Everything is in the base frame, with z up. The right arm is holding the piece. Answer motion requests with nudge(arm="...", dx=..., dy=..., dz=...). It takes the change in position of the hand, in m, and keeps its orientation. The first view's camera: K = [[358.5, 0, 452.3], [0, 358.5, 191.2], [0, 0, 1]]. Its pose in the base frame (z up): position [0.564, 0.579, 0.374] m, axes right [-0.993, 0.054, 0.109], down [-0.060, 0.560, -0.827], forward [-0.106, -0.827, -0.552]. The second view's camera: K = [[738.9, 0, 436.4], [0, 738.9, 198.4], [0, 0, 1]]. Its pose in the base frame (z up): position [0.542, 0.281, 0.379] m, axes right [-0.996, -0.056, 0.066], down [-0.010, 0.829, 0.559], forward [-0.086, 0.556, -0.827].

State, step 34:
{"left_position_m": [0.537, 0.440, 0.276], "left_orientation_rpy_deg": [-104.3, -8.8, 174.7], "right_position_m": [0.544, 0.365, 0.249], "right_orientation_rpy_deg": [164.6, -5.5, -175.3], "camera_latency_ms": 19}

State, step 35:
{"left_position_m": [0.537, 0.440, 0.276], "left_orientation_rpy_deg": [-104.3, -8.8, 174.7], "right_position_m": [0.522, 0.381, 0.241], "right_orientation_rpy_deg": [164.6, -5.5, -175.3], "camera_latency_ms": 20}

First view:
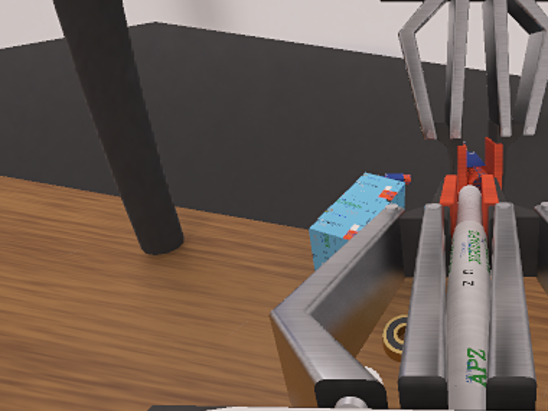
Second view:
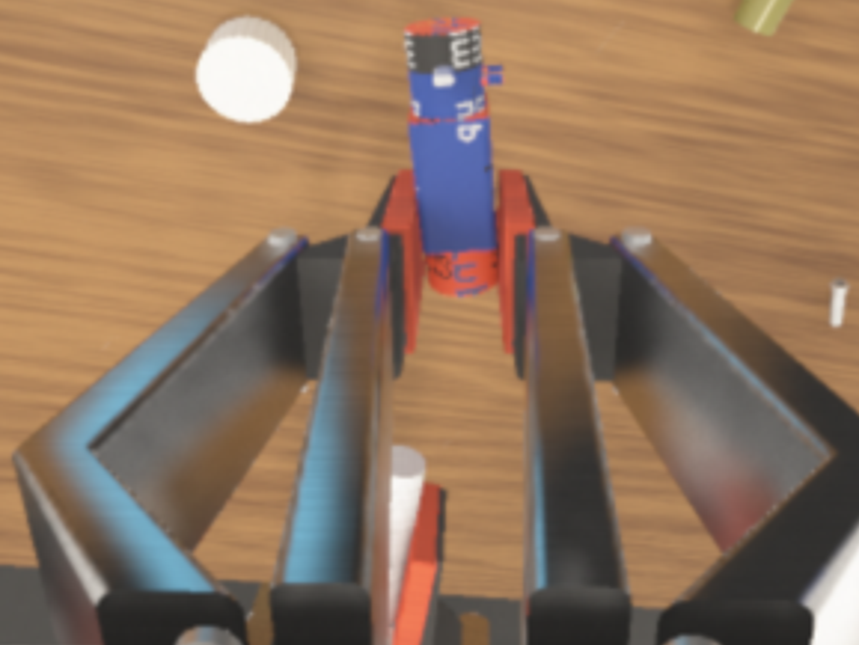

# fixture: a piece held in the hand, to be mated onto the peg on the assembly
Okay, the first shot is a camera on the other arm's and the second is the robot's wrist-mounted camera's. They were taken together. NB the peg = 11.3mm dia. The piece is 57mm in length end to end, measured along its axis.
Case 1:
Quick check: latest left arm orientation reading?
[-104.3, -8.8, 174.7]

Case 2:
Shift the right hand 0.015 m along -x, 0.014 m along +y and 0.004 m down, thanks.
nudge(arm="right", dx=-0.015, dy=0.014, dz=-0.004)

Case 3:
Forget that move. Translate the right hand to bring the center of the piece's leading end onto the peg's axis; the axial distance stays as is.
nudge(arm="right", dx=0.008, dy=-0.003, dz=0.008)
